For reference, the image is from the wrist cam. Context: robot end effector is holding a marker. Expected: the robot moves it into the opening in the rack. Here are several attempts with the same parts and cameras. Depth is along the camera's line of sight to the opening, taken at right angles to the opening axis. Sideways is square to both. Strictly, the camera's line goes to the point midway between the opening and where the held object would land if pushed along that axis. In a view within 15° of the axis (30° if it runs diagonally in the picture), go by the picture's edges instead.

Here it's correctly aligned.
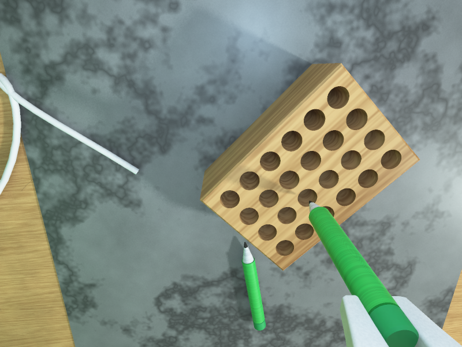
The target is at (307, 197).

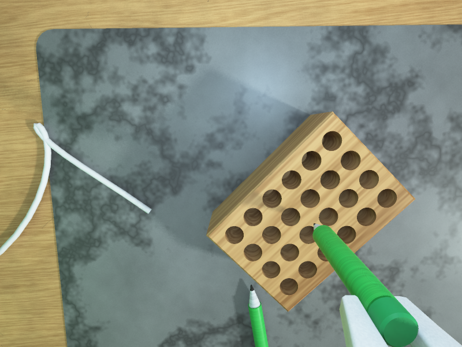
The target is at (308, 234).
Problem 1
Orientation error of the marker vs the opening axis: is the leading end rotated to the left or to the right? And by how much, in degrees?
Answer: 0°
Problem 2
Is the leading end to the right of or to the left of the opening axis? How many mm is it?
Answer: Right, 1.4 mm
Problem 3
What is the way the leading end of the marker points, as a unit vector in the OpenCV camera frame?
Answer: [0.02, -0.16, 0.99]
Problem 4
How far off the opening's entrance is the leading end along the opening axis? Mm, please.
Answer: 7.8 mm

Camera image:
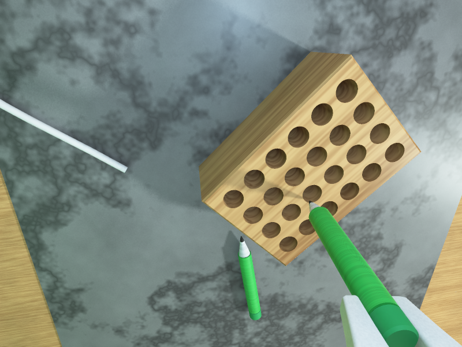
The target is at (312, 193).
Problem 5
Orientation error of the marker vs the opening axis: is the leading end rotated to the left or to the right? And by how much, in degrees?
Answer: Right, 2°
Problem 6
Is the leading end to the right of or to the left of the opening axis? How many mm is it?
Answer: Left, 4.5 mm
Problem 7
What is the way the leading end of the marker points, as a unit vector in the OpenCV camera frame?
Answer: [-0.03, -0.34, 0.94]
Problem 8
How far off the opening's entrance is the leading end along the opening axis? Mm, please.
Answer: 2.5 mm

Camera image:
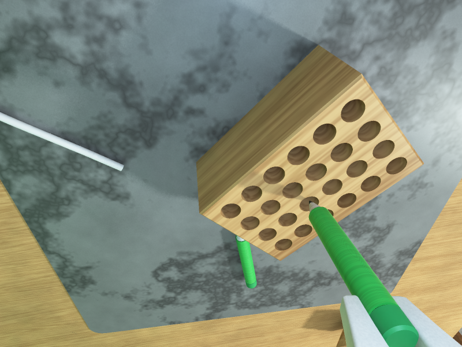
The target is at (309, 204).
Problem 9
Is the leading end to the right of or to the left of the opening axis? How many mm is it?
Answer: Right, 1.1 mm
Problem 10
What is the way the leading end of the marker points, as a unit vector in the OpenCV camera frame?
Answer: [-0.03, -0.34, 0.94]
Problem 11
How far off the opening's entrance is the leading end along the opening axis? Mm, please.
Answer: 0.3 mm

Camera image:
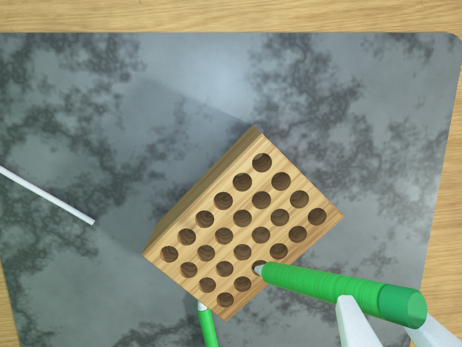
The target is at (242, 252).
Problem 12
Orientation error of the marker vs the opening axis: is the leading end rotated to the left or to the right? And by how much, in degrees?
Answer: Left, 29°
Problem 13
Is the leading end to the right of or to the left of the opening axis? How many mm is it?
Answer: Right, 5.4 mm
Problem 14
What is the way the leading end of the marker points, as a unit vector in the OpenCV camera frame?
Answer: [-0.45, 0.16, 0.88]
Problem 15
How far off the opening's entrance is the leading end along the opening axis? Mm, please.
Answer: 23.6 mm

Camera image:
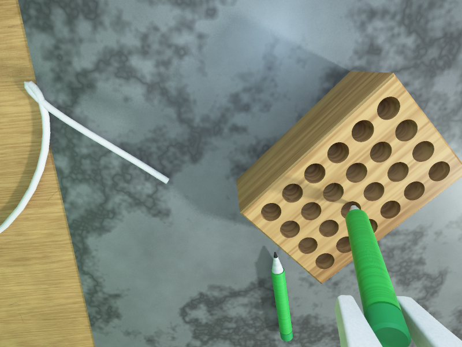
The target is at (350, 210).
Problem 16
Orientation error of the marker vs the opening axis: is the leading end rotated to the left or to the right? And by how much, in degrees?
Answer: Right, 12°
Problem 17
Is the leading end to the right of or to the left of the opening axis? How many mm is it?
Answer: Right, 3.5 mm
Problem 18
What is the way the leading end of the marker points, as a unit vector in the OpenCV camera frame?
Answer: [0.27, -0.32, 0.91]
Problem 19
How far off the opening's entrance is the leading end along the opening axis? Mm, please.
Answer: 0.3 mm

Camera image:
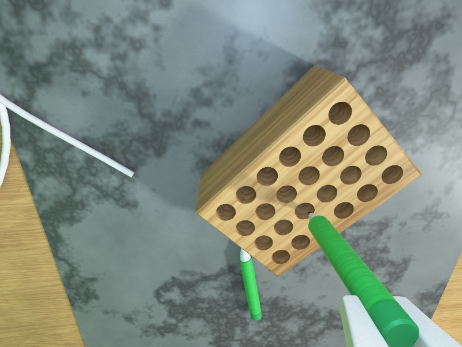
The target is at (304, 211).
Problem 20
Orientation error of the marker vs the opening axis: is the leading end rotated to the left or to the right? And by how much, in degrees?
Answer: Left, 5°
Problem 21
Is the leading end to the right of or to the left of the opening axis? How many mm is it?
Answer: Right, 2.4 mm
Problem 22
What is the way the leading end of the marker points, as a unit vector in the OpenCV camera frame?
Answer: [-0.02, -0.25, 0.97]
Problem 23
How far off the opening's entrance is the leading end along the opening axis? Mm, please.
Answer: 0.3 mm

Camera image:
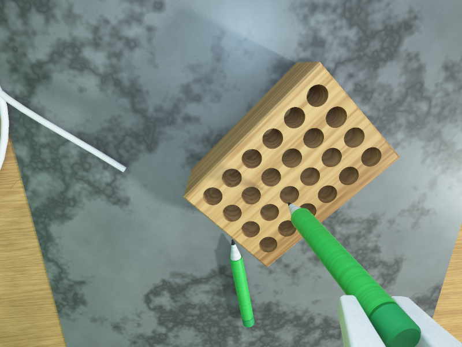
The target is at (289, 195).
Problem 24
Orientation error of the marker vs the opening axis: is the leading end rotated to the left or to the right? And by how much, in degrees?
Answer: Left, 8°
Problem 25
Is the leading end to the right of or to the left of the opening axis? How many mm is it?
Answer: Left, 2.9 mm
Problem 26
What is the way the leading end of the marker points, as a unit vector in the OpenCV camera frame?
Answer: [-0.18, -0.33, 0.93]
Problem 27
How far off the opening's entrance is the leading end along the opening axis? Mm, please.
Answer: 10.3 mm
